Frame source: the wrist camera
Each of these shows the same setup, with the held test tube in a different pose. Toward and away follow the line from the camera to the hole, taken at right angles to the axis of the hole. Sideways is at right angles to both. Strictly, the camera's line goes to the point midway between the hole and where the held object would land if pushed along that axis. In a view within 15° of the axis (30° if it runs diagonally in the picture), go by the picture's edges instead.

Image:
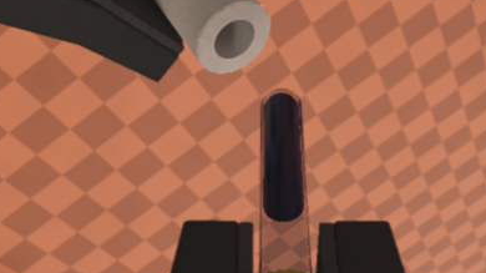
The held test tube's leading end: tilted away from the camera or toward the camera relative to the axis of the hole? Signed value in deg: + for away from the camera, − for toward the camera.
+25
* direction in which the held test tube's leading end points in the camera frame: [0.03, -0.69, 0.73]
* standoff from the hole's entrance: 19.2 mm

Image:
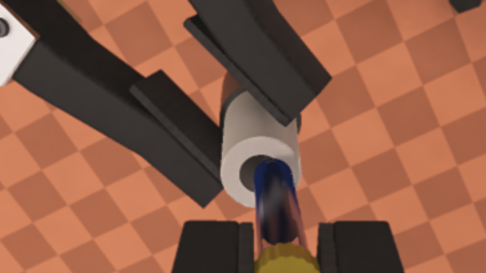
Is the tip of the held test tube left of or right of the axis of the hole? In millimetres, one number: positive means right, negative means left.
+2.8
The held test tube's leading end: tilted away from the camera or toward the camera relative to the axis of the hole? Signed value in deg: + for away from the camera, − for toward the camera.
+12
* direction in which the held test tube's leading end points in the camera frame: [0.02, -0.38, 0.92]
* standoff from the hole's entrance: 1.0 mm

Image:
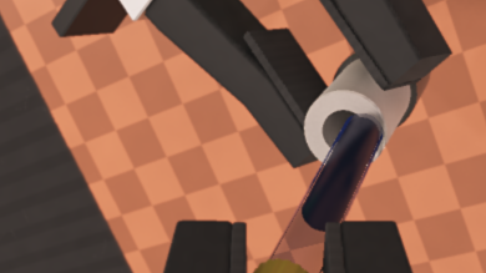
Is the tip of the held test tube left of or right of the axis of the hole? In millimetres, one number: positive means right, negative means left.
+4.4
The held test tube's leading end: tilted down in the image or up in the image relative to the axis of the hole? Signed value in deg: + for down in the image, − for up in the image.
-7
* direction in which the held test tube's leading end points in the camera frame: [0.36, -0.57, 0.74]
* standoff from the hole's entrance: 0.6 mm

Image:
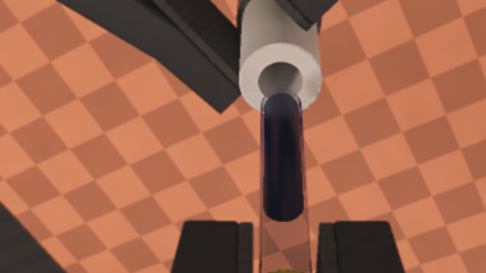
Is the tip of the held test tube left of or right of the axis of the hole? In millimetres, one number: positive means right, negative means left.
0.0
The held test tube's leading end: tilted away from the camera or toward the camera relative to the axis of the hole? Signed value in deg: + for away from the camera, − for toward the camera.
0
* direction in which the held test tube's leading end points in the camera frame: [0.03, -0.69, 0.73]
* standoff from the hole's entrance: 9.4 mm

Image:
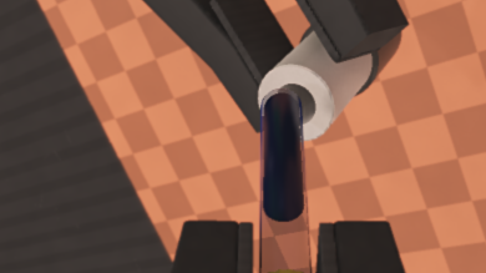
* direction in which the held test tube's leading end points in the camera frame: [0.03, -0.69, 0.73]
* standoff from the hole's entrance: 9.0 mm

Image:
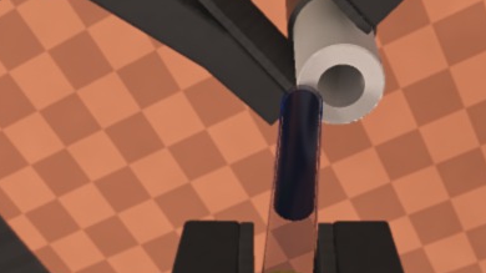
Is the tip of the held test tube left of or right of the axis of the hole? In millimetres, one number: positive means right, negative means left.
-8.5
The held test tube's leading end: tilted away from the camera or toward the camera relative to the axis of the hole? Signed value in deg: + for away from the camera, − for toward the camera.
-5
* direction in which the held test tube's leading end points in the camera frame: [0.11, -0.70, 0.70]
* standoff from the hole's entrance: 0.6 mm

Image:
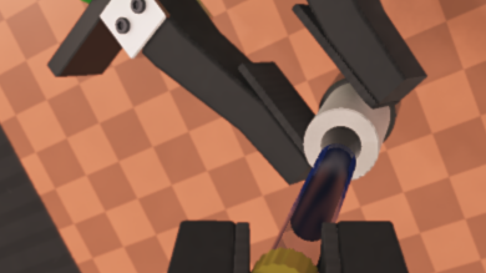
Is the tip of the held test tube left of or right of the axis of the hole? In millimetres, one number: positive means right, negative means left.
+0.8
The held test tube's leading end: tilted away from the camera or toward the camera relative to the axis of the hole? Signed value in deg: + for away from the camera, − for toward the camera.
-1
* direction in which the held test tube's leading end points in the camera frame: [0.26, -0.44, 0.86]
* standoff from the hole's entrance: 16.8 mm
